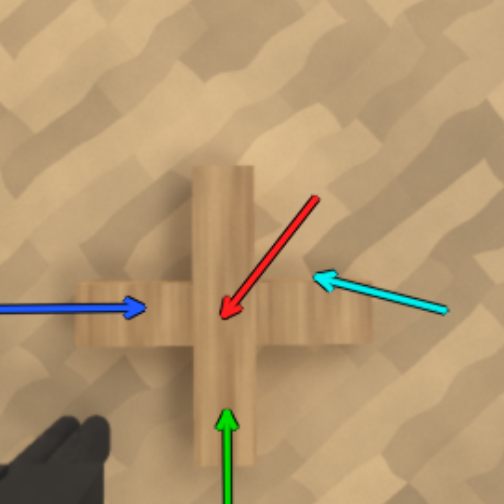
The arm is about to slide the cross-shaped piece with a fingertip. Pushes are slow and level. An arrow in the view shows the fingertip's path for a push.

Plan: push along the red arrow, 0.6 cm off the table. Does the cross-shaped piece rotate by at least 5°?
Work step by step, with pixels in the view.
The push goes from (315, 198) to (224, 315).
In the view, it goes mostly down.
The center of mass is at (225, 311).
The push's line passes through the center of mass.
Pushing down, through the center of mass, slides it with almost no turn.
Answer: No.
